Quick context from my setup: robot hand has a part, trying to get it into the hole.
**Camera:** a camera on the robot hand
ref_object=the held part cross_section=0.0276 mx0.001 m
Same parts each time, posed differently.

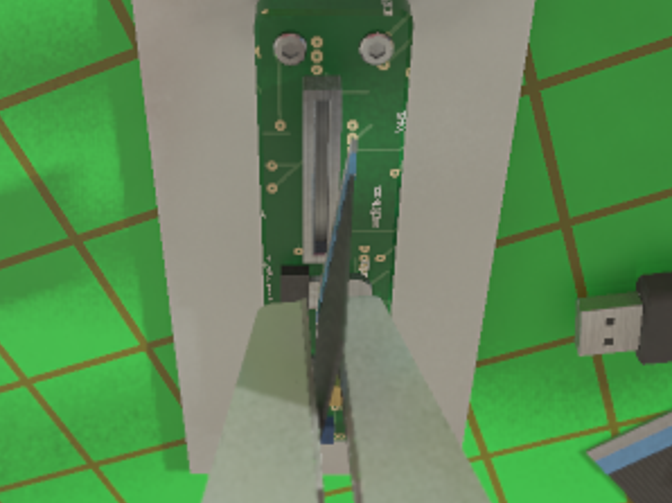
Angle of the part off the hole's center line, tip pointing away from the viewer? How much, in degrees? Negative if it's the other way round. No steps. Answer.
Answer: 0
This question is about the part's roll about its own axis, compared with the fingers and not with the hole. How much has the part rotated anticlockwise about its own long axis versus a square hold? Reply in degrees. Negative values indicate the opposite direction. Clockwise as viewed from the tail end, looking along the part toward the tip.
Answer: -13
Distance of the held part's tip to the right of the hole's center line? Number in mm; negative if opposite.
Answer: 2.4
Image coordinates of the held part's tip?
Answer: (337, 215)
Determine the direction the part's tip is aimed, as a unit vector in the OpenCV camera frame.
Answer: [0.08, -0.65, 0.75]

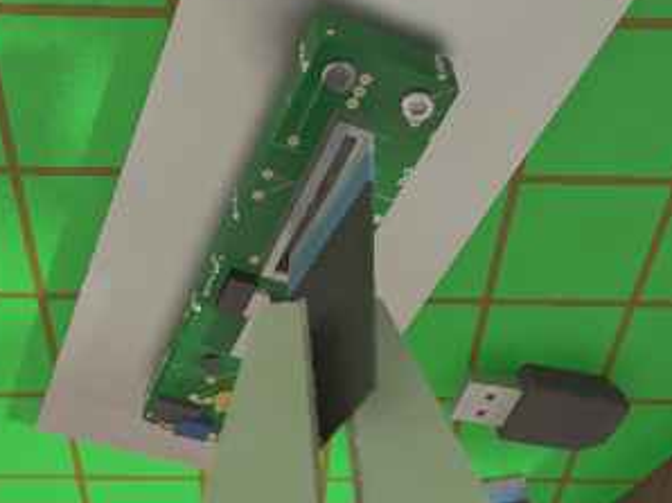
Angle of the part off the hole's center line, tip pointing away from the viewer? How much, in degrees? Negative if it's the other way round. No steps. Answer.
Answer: -6
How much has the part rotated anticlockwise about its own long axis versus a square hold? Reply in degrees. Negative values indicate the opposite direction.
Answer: -28
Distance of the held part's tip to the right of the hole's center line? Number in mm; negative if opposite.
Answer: 2.4
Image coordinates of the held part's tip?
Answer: (328, 198)
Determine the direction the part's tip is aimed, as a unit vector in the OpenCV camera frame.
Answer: [0.04, -0.77, 0.64]
